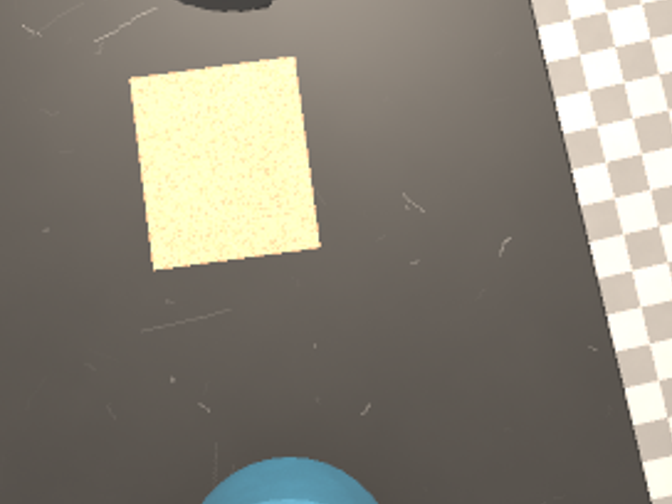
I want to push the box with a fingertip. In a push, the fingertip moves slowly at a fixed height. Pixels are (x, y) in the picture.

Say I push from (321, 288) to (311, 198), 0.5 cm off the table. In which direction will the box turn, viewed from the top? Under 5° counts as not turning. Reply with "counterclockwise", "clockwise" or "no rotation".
counterclockwise

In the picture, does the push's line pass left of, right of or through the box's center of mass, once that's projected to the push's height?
Right of it

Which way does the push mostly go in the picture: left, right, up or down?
up
